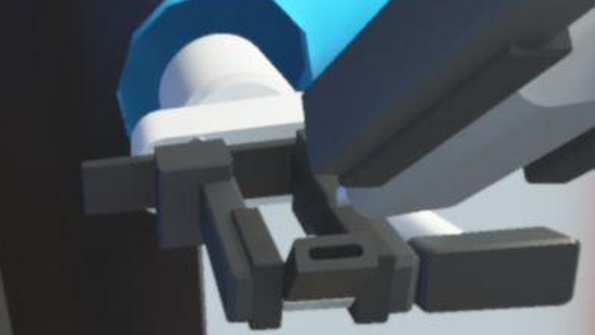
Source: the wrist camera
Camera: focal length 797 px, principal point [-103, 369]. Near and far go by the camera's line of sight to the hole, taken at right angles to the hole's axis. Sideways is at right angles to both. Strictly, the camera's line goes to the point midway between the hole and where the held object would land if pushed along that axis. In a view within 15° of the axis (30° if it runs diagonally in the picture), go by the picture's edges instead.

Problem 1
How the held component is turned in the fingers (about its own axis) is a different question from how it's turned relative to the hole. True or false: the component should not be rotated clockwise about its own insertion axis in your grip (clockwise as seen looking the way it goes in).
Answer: False
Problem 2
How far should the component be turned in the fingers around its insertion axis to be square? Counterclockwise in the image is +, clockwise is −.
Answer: -8°
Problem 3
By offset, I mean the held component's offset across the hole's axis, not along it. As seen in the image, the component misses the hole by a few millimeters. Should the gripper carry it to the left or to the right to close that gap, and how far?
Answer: To the right, 2.2 mm
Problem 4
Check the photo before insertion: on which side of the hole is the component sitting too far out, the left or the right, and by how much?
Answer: The left, 2.2 mm
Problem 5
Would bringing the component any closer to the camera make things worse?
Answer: No
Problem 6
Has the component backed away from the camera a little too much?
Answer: Yes
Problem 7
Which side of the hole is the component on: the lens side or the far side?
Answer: the far side
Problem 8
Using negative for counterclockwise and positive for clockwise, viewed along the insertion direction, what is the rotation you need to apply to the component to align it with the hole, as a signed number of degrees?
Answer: +10°
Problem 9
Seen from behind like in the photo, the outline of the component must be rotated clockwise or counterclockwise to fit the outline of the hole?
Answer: clockwise
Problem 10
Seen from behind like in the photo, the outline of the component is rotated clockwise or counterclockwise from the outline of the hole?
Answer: counterclockwise
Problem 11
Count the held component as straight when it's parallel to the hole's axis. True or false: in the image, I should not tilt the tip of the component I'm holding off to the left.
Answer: True
